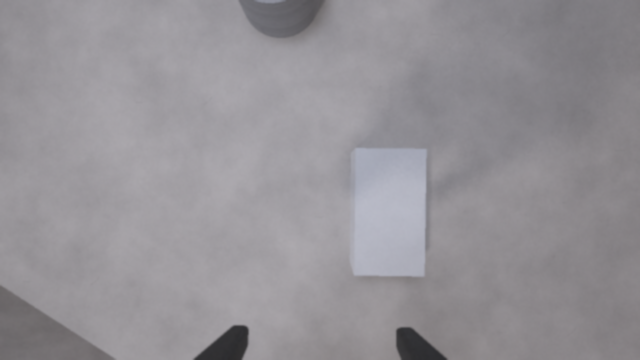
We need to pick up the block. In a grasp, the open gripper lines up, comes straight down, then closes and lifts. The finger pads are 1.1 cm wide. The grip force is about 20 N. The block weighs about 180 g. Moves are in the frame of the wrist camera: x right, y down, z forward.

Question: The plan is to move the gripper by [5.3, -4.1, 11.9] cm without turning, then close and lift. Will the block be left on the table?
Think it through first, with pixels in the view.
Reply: Open fingertips: [348, 209] and [422, 210]
Their height above the table: 2.1 cm
Way in: clear.
The fingers overlap it by 1.7 cm from their tips.
Width at the pads: 5.3 cm
Once gripped, the pads press on it head-on.
Weight: about 180 g
Center of mass: [384, 209], 0.2 cm horizontally from the middle of where it's gripped
The pads can hold that.
Answer: No

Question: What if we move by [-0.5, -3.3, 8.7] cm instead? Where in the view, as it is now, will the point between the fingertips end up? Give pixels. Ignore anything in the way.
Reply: [314, 224]

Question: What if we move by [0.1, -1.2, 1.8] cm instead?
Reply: [324, 291]

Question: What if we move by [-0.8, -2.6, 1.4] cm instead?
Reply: [304, 264]
